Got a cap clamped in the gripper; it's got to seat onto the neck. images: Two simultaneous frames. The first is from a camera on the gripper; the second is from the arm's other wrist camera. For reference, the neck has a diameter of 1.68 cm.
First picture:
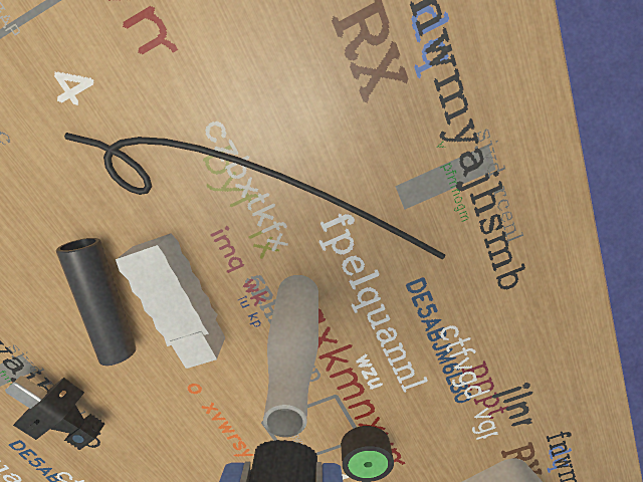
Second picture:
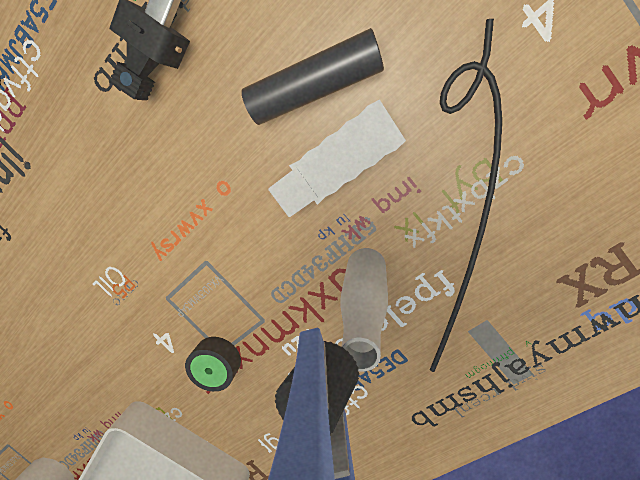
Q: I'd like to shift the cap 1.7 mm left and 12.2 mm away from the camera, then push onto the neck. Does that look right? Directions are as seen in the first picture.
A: Not yet. That move goes the wrong way. Tilt the cap's rear end 2° right and 15° toward the camera, pivoting on its leading end. Shift the cap 1.7 mm left and 12.2 mm toward the camera. Then guide it straight on.
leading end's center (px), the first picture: [286, 454]
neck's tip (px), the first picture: [285, 422]
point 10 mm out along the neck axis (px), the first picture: [282, 446]
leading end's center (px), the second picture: [331, 366]
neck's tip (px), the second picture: [360, 355]
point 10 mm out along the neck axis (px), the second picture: [359, 371]
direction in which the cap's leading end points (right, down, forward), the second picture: [0.41, -0.30, 0.86]
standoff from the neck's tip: 3.9 mm
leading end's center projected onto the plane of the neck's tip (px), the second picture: [332, 360]
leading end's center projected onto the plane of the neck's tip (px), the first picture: [287, 444]
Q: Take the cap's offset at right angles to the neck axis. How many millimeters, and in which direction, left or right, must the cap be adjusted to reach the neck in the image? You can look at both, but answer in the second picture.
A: 11.3 mm, right
